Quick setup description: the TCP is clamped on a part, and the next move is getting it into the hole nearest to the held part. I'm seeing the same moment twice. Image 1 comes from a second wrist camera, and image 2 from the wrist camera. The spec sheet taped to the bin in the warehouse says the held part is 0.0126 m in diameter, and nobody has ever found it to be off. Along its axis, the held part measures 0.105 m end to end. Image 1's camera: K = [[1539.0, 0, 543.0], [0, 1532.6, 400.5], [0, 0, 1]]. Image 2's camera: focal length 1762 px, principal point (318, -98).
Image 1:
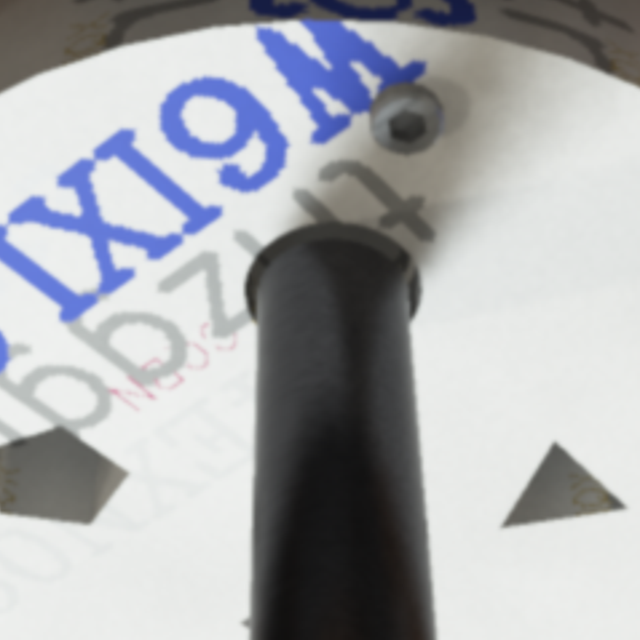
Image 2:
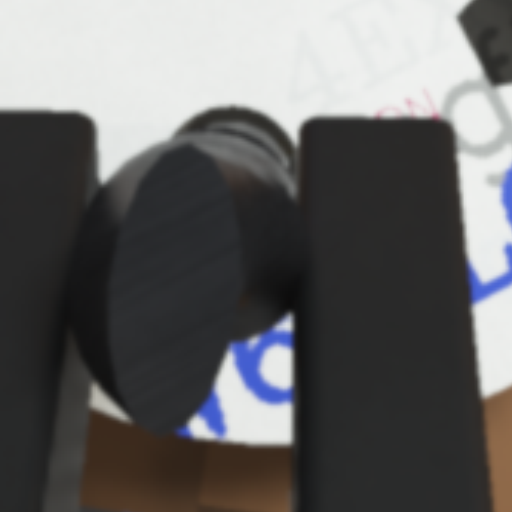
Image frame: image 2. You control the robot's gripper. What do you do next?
It's lined up and straight, so push it straight in.
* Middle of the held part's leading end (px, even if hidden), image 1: (333, 289)
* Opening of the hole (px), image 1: (333, 292)
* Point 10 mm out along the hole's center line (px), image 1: (336, 371)
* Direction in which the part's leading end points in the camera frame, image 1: [-0.12, -0.68, 0.72]
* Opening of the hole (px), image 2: (230, 178)
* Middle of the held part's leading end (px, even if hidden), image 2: (230, 183)
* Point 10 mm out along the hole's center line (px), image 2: (228, 182)
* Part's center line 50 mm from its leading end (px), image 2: (214, 213)
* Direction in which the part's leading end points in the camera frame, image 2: [-0.03, 0.11, 0.99]
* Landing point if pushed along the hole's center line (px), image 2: (230, 183)
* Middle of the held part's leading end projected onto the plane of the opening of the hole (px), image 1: (332, 287)
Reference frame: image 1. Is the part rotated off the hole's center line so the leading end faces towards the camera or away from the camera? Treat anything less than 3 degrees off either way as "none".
none
